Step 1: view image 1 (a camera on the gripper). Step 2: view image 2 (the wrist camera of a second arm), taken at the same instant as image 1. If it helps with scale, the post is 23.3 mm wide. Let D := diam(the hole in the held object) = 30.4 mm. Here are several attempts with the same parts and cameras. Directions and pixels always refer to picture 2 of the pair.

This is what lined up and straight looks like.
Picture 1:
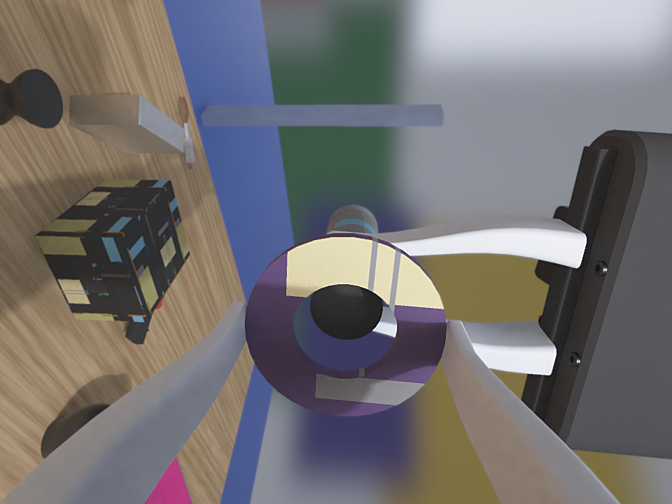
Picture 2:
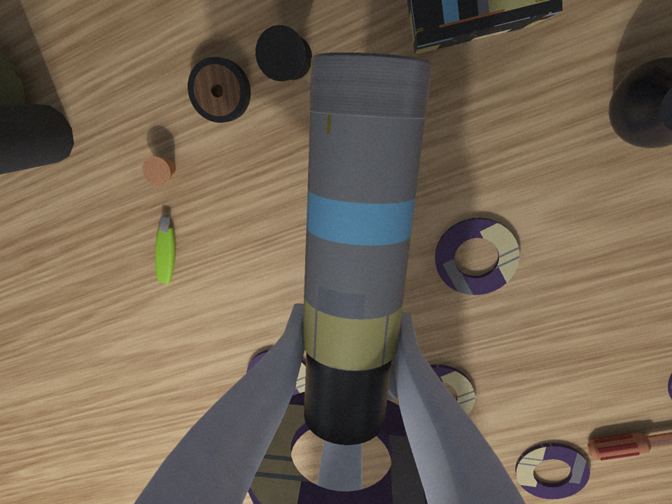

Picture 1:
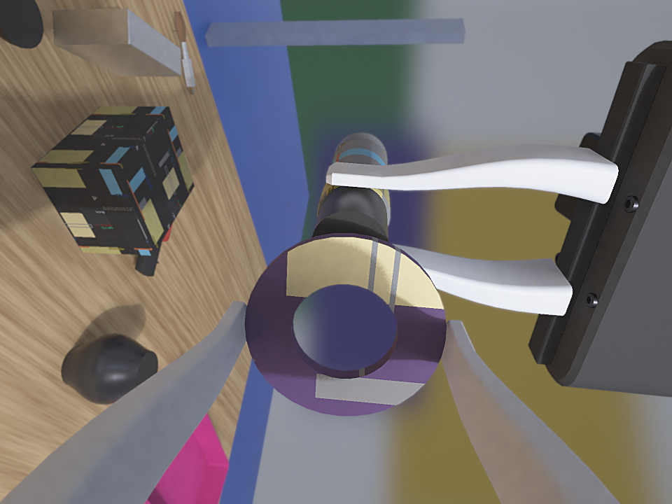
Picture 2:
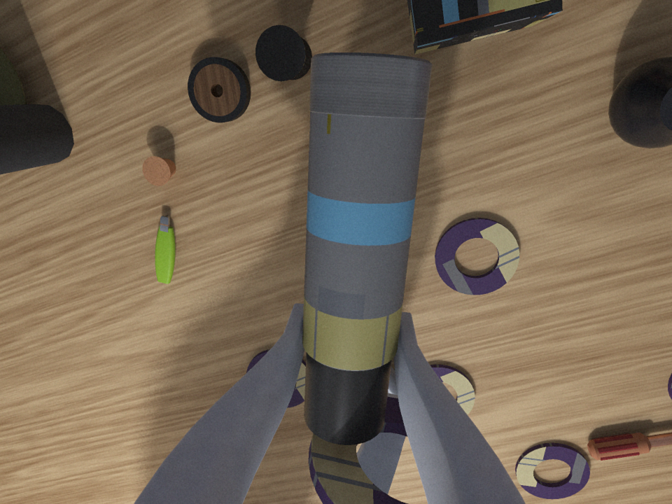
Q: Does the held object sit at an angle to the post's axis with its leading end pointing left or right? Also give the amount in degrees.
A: right, 9°
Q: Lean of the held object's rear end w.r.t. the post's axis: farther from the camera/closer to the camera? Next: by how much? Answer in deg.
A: closer, 2°
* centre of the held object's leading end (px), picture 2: [406, 459]
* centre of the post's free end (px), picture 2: [344, 414]
